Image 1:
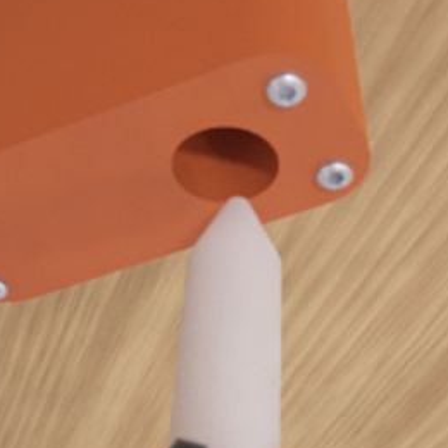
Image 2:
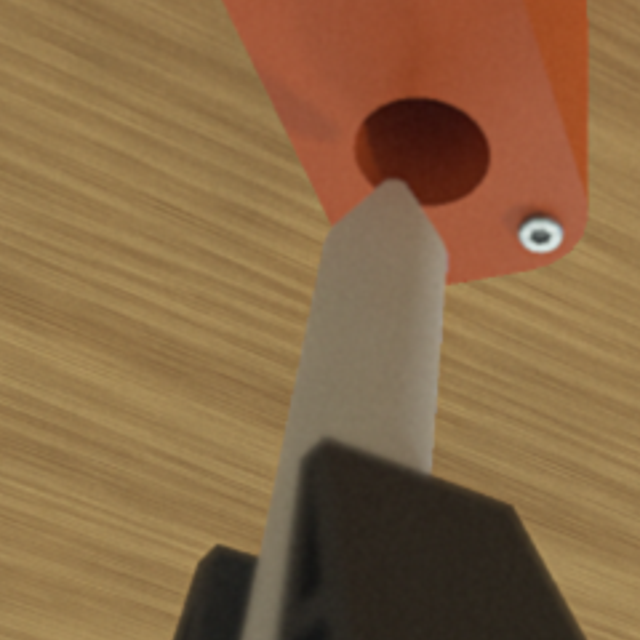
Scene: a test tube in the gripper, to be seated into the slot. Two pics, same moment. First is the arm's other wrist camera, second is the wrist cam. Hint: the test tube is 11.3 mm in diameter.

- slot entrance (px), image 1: (225, 166)
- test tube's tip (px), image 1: (237, 204)
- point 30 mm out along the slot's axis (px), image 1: (227, 367)
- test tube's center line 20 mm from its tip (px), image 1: (230, 333)
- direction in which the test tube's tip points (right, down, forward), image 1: [0.00, -0.75, 0.66]
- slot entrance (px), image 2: (422, 153)
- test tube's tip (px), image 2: (393, 191)
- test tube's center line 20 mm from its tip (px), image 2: (374, 331)
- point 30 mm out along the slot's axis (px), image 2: (385, 378)
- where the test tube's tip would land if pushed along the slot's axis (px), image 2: (399, 161)
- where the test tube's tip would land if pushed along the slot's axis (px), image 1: (237, 177)
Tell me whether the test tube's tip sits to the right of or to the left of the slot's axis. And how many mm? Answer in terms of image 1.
right, 1 mm
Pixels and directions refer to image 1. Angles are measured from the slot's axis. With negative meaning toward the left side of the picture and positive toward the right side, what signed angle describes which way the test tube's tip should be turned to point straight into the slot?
-3°
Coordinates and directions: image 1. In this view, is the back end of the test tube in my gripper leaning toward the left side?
Yes
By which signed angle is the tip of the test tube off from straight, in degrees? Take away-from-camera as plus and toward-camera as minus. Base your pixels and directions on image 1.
+2°
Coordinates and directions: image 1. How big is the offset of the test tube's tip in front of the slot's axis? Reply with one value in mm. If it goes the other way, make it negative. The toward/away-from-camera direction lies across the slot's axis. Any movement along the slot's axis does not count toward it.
-2
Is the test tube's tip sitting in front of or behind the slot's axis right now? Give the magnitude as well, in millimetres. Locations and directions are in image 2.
behind, 2 mm
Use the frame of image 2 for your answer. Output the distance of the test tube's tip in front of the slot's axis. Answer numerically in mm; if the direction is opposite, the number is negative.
-2
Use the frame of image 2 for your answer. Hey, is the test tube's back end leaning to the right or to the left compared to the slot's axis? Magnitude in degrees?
right, 2 degrees
